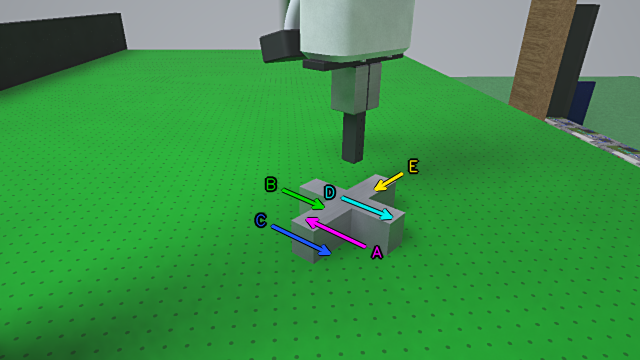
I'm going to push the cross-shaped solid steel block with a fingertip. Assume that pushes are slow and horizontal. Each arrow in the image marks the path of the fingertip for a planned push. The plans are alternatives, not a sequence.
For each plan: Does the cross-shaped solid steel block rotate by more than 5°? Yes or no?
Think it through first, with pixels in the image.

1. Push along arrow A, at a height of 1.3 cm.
Center of mass: (348, 213)
Path: (364, 246) to (308, 219)
Looking along the push, its line passes 2.7 cm left of the center of mass.
Pushing on the left turns it clockwise.
Answer: Yes

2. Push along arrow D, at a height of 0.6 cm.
Center of mass: (348, 213)
Path: (342, 197) to (390, 217)
Looking along the push, its line passes 2.7 cm left of the center of mass.
Pushing on the left turns it clockwise.
Answer: Yes
